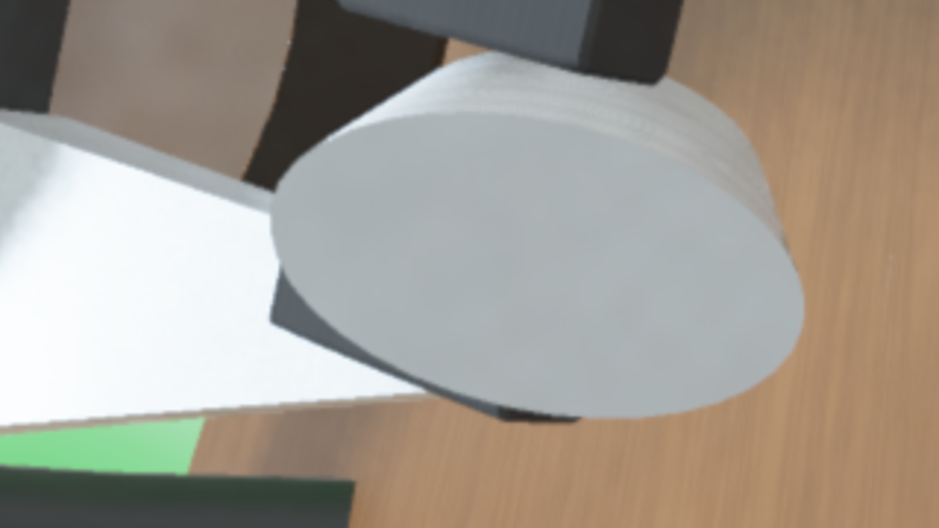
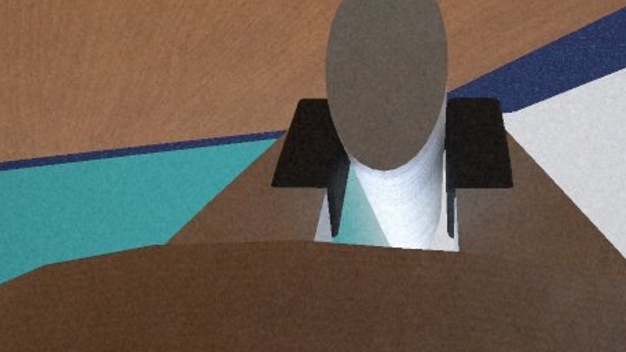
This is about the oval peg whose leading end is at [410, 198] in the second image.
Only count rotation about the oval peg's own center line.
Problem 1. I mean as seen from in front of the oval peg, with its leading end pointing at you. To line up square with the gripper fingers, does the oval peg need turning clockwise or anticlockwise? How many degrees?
0°
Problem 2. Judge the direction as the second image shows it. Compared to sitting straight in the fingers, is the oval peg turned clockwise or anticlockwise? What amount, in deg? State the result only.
0°
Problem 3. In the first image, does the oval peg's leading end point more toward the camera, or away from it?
Toward
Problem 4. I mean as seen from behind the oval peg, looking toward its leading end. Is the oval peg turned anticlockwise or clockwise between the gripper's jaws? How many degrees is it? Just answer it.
0°
